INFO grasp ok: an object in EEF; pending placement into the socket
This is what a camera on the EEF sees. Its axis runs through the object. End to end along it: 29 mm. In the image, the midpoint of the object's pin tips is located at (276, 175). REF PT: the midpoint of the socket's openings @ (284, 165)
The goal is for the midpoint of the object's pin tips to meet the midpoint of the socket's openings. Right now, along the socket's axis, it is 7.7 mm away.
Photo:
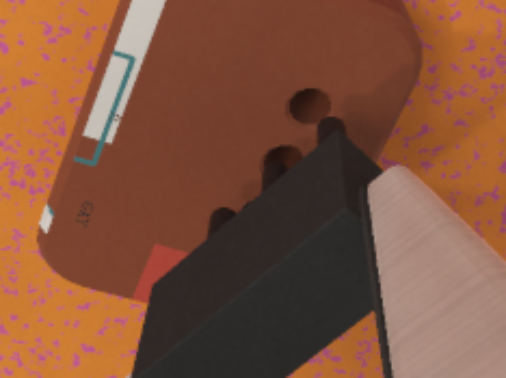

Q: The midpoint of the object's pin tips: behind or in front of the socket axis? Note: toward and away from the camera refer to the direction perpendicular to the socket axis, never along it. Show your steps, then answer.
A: Leading end at (276, 175), socket at (284, 165)
Gap along the axis ≈ 7.7 mm
Pushed straight in, it lands at (275, 143)
Its miss has a component of 22.2 px toward the viewer
Scale that way ≈ 4.89 px/mm
Offset = 22.2 / 4.89 = 4.5 mm
Final answer: In front

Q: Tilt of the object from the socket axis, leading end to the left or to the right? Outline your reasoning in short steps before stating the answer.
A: Leading end at (276, 175)
20 mm back along its center line: (273, 273)
If it were straight, that would be at (281, 280)
The difference has a component of 7.7 px to the left
At about 7.5 px/mm, that's 7.7 / 7.5 = 1.0 mm
Its back end leans asin(1.0 / 20) = 3° that way, so its leading end points to the right
Final answer: Right

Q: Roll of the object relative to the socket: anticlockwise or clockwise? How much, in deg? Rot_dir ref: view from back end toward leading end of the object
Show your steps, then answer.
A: Across its leading end, its midline runs from (267, 167) to (286, 184)
Matched to the socket, that would run from (264, 171) to (289, 179)
So it's rolled about 24° clockwise
Final answer: 24° clockwise

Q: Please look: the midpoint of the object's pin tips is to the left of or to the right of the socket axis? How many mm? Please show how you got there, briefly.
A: Leading end at (276, 175), socket at (284, 165)
Gap along the axis ≈ 7.7 mm
Pushed straight in, it lands at (275, 143)
Its miss has a component of 8.1 px to the left
Scale that way ≈ 5.85 px/mm
Offset = 8.1 / 5.85 = 1.4 mm
Final answer: 1.4 mm left

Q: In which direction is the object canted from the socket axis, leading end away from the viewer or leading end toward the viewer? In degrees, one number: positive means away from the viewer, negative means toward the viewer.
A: 3

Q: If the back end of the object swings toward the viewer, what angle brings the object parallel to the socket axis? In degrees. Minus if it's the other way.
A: -3

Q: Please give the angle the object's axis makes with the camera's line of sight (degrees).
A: 37

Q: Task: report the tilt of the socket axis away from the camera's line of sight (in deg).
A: 40
